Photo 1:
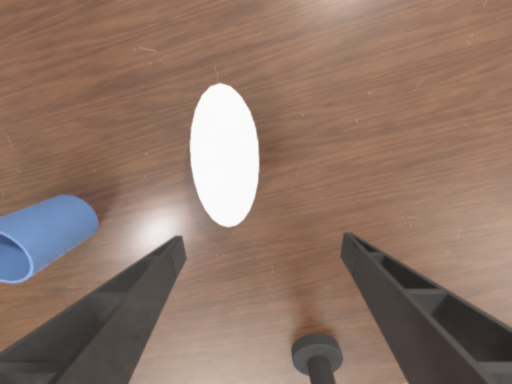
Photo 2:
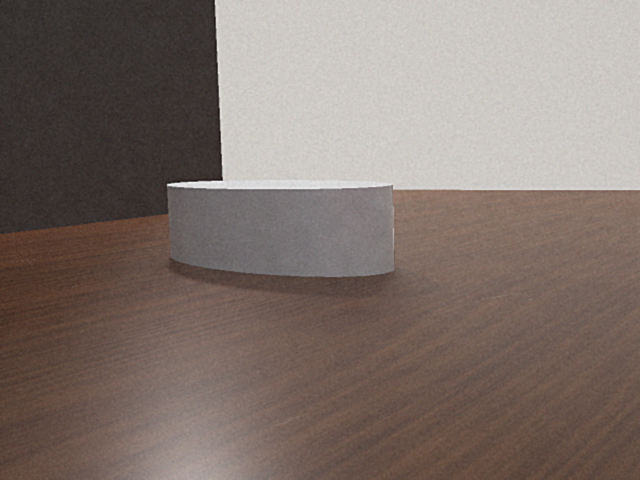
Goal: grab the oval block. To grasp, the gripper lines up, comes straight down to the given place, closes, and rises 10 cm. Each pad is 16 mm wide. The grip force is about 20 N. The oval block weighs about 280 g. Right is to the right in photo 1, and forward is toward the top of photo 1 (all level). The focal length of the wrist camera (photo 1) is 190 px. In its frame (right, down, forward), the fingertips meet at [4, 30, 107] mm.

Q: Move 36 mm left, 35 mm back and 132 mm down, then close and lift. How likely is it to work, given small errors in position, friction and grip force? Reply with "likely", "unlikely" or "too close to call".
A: too close to call
